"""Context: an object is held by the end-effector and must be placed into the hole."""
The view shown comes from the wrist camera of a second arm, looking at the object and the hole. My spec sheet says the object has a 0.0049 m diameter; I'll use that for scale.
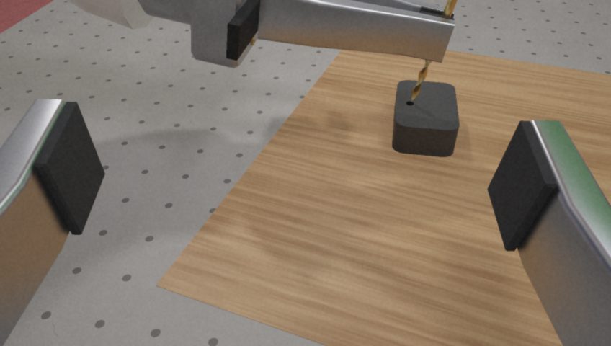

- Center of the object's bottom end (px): (413, 98)
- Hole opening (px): (409, 103)
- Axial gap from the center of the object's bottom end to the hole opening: 3.8 mm
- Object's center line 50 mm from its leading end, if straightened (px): (424, 19)
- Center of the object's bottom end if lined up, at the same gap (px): (410, 98)
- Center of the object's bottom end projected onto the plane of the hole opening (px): (412, 103)
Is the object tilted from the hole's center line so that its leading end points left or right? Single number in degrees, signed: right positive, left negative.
-12
